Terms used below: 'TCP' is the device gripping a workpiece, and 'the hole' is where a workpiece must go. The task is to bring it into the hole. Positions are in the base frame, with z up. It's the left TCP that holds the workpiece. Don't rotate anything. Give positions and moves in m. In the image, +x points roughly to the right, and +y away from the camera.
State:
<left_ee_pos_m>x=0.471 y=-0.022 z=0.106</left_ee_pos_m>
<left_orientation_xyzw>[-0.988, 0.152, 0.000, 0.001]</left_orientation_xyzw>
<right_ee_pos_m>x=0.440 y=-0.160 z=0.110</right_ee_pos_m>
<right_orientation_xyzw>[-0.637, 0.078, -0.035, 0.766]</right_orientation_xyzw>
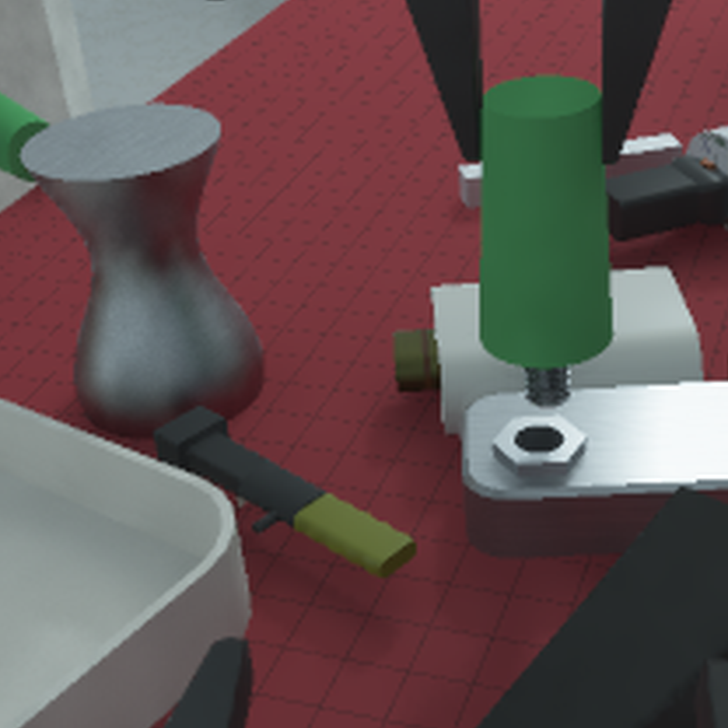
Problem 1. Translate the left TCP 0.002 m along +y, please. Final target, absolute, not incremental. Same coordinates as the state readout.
x=0.471 y=-0.020 z=0.106
